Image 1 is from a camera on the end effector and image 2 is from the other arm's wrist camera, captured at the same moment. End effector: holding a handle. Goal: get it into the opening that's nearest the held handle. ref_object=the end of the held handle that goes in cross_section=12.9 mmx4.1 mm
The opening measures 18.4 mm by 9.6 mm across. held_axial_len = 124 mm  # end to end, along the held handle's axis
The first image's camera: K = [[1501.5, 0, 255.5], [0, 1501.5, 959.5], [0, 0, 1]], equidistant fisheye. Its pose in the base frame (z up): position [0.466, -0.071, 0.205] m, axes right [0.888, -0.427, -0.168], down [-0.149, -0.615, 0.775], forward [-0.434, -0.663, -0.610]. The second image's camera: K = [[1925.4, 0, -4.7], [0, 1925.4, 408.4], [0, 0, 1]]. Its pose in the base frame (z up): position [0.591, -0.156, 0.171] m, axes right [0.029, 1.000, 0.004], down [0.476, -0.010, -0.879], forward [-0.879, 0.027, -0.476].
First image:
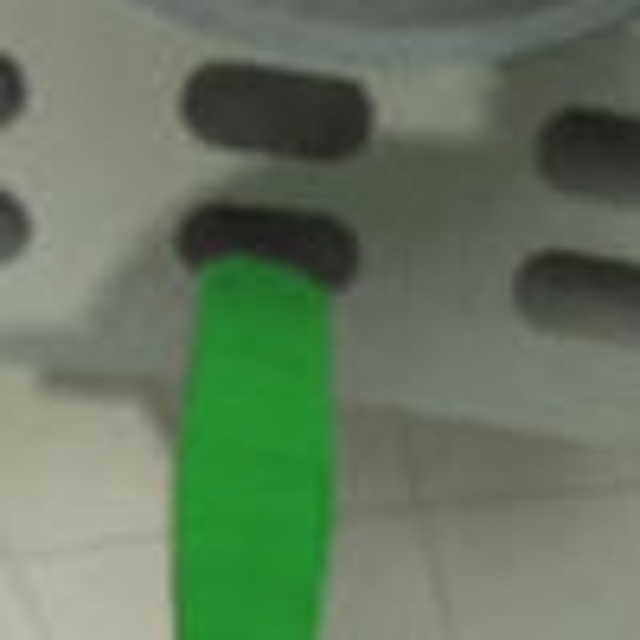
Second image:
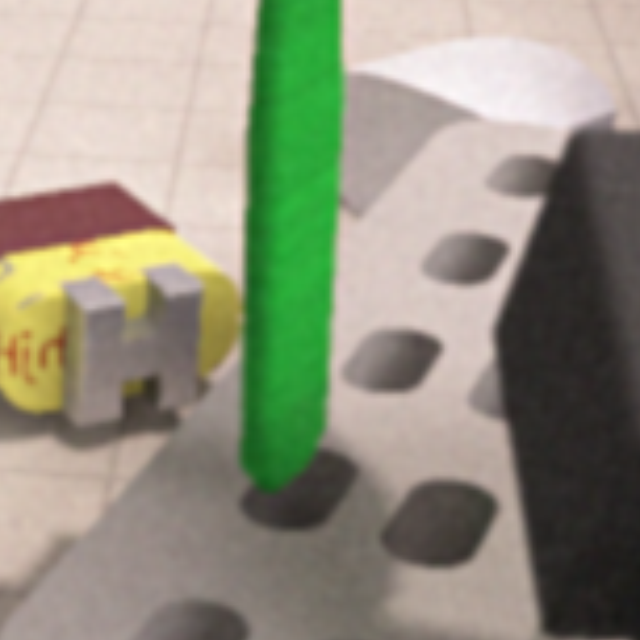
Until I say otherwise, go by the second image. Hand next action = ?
Swing the handle's back end 2° right and 8° away from the camera, pivoting on its leading end. Turn it 15° counterclockwise, as seen from its back end. Then push it straight in.
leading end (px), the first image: (265, 272)
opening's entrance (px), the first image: (267, 250)
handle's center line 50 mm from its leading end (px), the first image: (247, 572)
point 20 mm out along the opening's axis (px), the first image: (230, 341)
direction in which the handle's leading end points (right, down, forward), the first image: [0.03, -0.79, 0.61]
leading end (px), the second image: (283, 473)
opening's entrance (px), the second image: (300, 487)
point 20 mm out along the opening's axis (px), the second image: (315, 315)
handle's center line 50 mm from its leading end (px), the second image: (298, 34)
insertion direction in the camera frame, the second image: [0.00, 0.88, 0.48]
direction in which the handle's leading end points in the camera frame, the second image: [0.06, 0.81, 0.58]
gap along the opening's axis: 1.1 mm
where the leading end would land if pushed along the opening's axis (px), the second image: (282, 483)
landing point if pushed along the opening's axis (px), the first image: (267, 267)

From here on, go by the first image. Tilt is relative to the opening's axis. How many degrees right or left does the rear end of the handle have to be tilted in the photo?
8° left.

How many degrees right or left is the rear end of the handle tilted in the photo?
8° right.
